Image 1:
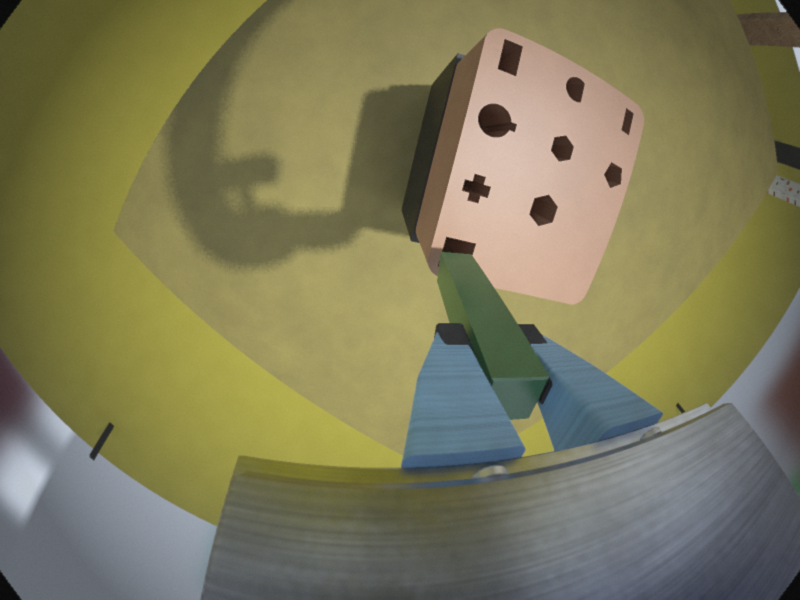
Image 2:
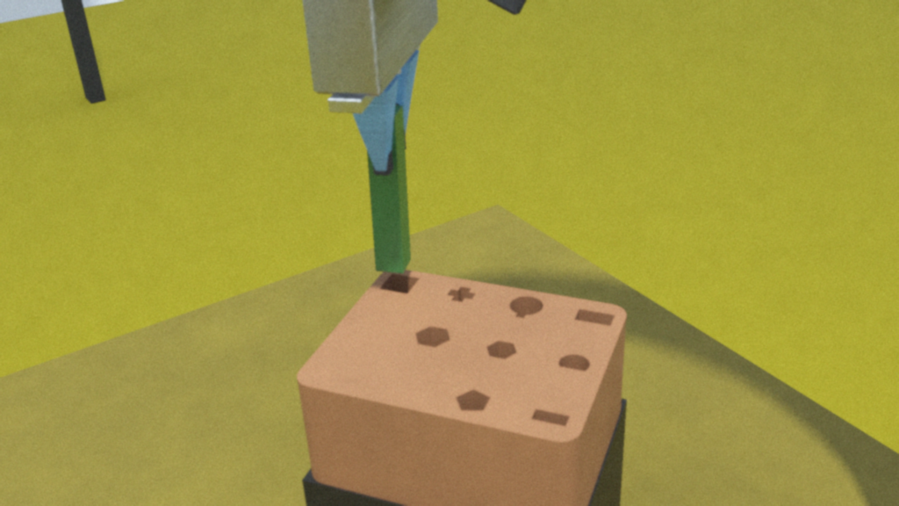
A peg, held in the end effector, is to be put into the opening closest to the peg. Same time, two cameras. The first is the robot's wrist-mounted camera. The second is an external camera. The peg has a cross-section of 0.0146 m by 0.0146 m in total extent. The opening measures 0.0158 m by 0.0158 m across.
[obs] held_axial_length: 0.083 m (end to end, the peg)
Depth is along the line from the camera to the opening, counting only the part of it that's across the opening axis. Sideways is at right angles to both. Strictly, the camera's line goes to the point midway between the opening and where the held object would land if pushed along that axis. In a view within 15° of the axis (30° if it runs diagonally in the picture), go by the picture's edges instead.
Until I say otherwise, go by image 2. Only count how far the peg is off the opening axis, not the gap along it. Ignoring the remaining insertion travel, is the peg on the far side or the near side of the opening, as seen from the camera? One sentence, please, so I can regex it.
It is on the far side.
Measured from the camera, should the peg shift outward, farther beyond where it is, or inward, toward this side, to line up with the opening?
Inward
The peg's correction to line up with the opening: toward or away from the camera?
Toward
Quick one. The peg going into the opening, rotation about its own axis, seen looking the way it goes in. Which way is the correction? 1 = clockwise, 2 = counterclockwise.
1
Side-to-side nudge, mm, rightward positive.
2 mm
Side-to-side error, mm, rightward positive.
-2 mm
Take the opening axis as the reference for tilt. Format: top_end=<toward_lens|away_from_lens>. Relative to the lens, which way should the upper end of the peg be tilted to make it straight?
top_end=toward_lens
